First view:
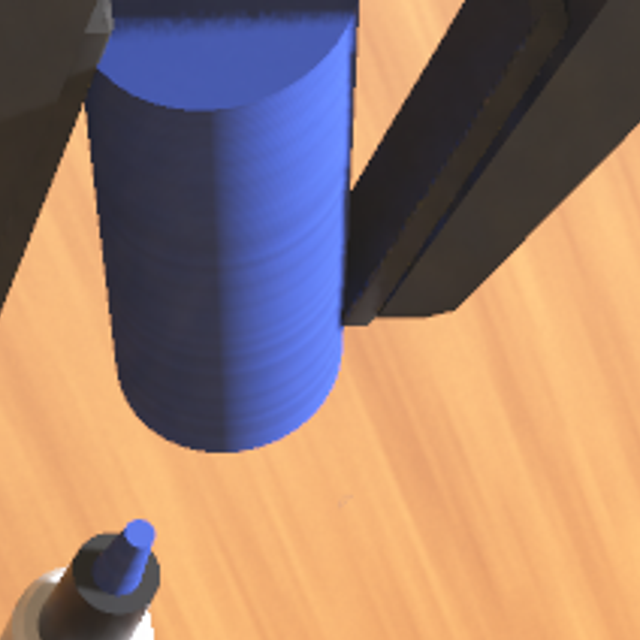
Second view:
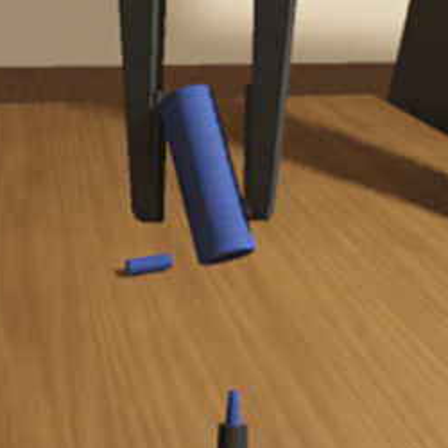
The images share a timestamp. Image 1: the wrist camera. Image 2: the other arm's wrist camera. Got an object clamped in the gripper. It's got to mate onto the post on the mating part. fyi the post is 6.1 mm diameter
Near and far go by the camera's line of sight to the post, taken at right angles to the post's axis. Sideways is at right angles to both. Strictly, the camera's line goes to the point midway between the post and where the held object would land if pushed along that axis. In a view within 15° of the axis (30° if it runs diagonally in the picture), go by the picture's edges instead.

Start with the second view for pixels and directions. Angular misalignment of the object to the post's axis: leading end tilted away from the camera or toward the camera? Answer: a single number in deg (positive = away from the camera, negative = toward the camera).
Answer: -4
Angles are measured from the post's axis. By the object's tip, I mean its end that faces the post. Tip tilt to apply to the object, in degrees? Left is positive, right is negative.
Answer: +16°
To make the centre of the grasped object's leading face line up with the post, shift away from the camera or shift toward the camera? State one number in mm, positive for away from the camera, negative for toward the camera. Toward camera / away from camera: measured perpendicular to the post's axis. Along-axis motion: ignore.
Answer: 0.5
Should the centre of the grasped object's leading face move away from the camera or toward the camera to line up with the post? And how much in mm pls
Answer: away, 0.5 mm
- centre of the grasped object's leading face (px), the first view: [227, 355]
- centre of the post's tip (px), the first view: [140, 533]
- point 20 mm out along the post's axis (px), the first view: [230, 380]
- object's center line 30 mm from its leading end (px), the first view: [216, 23]
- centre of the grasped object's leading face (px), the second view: [227, 257]
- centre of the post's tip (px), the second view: [233, 390]
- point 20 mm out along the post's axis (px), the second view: [235, 282]
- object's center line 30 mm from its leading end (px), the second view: [189, 112]
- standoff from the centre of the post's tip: 24.5 mm
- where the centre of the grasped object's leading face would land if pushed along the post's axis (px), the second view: [224, 390]
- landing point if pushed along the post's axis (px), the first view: [117, 546]
